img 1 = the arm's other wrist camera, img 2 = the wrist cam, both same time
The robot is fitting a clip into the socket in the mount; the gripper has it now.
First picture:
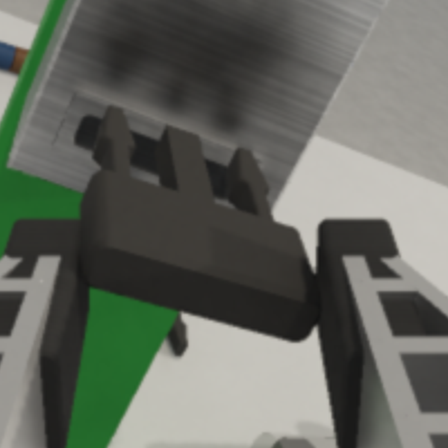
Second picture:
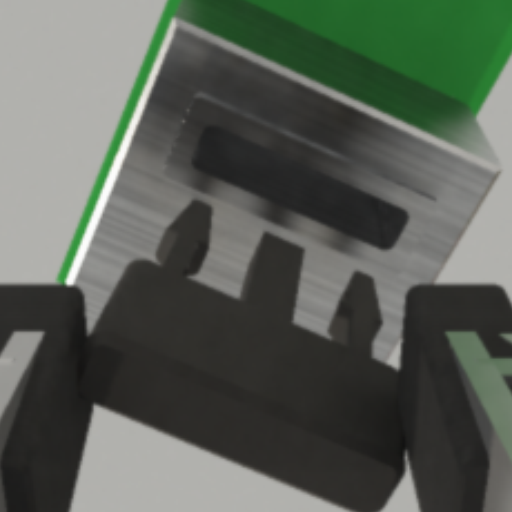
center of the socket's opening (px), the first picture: [158, 158]
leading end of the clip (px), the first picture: [176, 141]
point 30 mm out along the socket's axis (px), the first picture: [157, 250]
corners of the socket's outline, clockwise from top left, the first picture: [84, 112], [244, 173], [228, 203], [70, 144]
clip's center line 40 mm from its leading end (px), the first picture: [203, 279]
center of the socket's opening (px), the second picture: [301, 189]
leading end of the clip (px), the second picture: [276, 254]
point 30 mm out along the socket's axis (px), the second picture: [305, 285]
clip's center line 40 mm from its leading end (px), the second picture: [242, 410]
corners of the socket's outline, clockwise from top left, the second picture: [207, 121], [413, 213], [390, 253], [187, 165]
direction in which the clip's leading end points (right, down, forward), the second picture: [0.11, -0.46, 0.88]
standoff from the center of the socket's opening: 6.7 mm
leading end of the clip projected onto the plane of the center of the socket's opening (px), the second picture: [277, 235]
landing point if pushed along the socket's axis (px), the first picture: [175, 124]
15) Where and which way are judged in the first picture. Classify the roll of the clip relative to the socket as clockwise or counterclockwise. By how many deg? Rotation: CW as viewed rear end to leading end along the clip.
counterclockwise, 1.2°
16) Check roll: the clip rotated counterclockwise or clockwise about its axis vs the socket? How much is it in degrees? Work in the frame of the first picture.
counterclockwise, 1.2°
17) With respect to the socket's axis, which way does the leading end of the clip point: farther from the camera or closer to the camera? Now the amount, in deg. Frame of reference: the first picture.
closer, 1.2°
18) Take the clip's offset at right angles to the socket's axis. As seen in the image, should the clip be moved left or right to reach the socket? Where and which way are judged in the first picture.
Left
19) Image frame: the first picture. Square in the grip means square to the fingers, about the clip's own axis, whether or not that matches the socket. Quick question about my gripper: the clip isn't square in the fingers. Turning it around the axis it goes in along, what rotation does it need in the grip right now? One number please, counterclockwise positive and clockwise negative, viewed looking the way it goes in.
23.0°
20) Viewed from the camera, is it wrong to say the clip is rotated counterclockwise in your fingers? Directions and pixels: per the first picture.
Yes
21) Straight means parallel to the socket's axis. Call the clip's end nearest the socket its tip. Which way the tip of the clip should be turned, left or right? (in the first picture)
It should be turned to the right.
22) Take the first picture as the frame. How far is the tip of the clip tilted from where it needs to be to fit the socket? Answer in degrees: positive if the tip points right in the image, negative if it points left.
-4.6°
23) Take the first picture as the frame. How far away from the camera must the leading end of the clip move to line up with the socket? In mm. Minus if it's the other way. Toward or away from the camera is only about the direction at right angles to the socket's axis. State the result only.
+6.8
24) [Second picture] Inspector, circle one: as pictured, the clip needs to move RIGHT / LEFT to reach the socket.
Right
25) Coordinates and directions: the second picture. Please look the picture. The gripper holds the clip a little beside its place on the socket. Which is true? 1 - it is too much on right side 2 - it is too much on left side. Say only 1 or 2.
2
